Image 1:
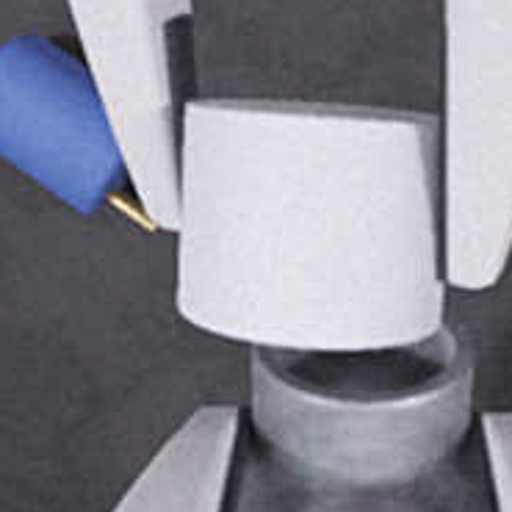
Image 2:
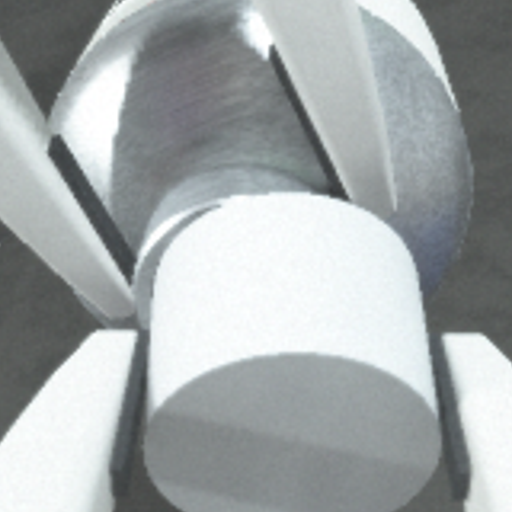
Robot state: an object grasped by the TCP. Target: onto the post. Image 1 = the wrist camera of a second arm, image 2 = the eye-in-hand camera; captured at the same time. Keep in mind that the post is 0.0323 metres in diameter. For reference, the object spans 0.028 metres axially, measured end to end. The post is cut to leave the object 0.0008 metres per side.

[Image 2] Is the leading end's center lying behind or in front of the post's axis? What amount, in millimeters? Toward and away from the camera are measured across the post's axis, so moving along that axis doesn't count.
In front, 5 mm
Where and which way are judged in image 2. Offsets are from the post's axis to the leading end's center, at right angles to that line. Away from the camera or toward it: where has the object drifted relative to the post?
Toward it
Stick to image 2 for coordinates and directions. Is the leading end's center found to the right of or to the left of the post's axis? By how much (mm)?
Right, 6 mm
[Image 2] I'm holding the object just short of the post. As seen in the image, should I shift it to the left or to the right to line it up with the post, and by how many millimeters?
To the left, 6 mm
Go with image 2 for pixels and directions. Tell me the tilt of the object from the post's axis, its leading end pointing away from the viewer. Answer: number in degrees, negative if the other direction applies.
-15
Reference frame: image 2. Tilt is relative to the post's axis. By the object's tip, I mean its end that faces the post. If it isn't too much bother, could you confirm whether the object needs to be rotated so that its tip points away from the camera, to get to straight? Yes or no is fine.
Yes
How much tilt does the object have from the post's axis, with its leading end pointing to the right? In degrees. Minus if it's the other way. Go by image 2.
-4
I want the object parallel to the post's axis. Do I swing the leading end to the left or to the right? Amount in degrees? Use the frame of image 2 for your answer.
Right, 4°
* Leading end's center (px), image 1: [309, 310]
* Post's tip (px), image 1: [363, 341]
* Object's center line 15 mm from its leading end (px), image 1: [317, 205]
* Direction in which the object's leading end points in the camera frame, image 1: [-0.07, 0.90, 0.42]
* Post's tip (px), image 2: [242, 301]
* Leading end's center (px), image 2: [286, 294]
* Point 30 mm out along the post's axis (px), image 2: [229, 418]
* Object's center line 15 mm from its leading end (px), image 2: [289, 374]
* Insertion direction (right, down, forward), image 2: [0.04, -0.59, 0.81]
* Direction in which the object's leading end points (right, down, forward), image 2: [-0.01, -0.78, 0.62]
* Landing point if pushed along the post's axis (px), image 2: [287, 275]
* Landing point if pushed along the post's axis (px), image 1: [309, 345]
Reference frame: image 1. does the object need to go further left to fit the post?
no
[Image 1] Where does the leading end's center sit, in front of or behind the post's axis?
In front
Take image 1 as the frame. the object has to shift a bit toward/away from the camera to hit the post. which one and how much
away, 1 mm
